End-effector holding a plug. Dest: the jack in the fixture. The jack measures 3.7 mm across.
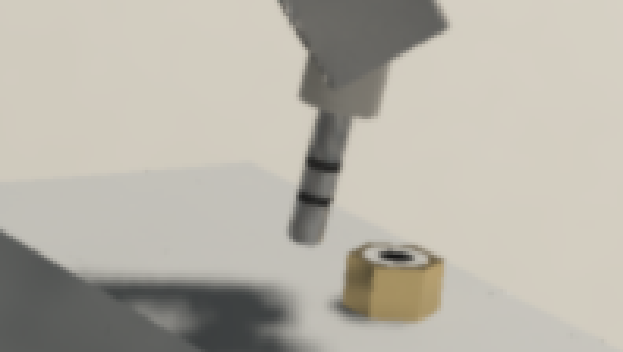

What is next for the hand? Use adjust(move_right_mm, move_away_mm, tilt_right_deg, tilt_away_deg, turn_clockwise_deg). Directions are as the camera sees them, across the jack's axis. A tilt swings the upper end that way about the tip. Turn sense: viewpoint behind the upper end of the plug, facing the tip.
adjust(9.0, 3.6, -8, -1, 0)
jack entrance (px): (395, 256)
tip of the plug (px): (303, 241)
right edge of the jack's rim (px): (414, 258)
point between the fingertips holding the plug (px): (371, 30)
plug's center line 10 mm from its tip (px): (328, 144)
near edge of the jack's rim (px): (395, 262)
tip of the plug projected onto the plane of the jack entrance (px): (301, 258)
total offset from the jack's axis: 9.7 mm
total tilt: 8°
